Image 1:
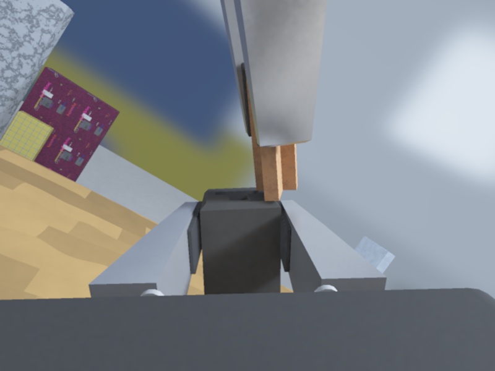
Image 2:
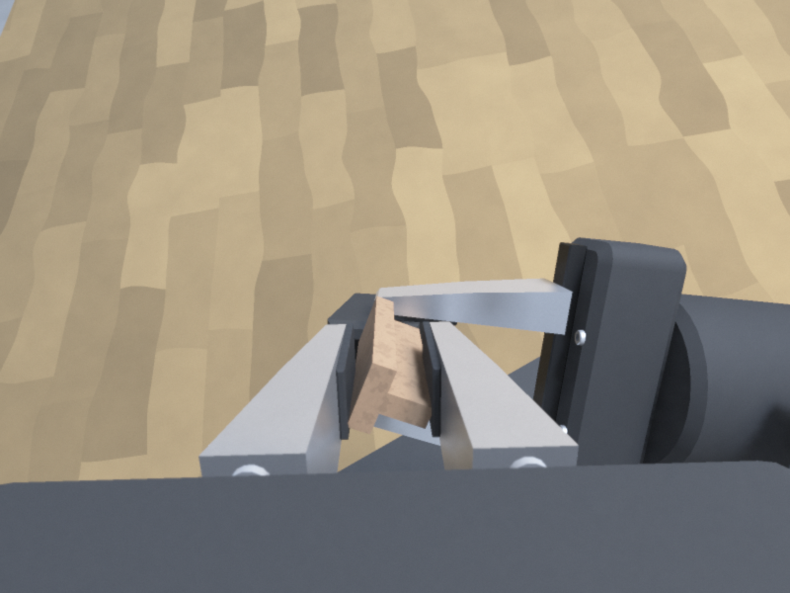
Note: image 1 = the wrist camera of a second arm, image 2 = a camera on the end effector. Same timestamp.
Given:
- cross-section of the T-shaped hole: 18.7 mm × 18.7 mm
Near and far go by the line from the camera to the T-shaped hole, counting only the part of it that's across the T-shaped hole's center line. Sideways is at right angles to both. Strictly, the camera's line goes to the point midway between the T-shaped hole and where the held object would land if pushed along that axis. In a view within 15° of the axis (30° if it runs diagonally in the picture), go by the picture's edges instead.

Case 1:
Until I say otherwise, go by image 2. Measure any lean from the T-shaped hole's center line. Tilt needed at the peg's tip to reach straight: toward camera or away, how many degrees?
Away, 2°
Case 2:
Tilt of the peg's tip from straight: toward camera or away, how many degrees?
Toward, 2°
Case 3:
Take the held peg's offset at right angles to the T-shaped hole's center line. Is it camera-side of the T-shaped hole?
Yes.
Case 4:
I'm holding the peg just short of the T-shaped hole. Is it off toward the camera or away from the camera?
It's off toward the camera.
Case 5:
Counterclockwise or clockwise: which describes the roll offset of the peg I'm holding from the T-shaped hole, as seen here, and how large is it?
Clockwise, 20°.
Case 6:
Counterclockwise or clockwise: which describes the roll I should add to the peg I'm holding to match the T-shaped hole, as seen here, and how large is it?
Counterclockwise, 20°.
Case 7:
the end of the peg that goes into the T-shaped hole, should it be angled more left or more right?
right
